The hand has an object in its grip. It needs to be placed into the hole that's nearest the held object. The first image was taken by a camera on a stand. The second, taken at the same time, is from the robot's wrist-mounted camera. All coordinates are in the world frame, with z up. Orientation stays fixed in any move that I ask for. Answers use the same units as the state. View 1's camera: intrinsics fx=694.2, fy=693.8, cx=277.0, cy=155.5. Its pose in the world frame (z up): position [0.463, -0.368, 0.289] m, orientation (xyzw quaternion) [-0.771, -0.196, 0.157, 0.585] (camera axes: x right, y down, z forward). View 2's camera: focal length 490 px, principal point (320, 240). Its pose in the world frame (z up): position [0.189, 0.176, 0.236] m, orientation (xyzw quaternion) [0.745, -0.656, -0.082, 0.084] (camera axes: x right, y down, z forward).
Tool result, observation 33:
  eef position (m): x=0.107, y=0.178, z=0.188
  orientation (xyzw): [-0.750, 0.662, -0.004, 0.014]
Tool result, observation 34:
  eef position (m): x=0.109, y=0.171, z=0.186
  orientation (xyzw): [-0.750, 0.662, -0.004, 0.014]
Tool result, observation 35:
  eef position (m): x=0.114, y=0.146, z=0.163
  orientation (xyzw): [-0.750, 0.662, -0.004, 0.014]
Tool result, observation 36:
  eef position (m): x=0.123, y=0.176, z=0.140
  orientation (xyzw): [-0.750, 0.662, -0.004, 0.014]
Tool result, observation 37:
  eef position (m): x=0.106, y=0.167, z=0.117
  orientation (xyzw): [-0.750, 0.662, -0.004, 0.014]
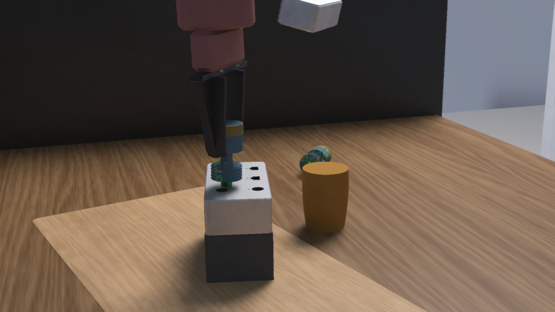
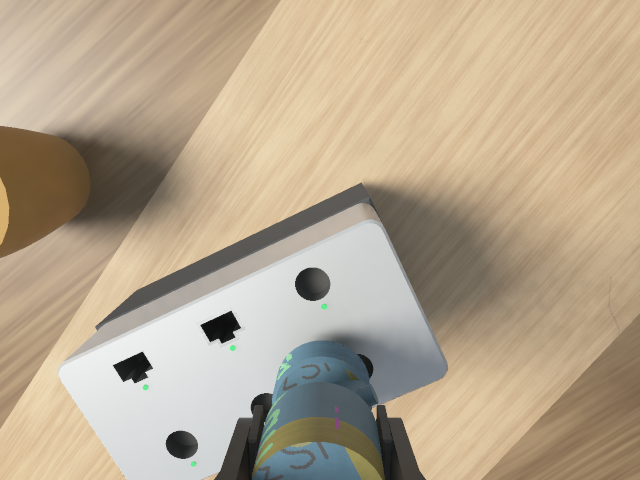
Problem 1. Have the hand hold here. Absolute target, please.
x=0.106, y=0.167, z=0.117
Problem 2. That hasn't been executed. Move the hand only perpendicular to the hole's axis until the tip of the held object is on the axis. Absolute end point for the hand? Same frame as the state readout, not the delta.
x=0.108, y=0.156, z=0.117
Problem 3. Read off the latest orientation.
[-0.750, 0.662, -0.004, 0.014]
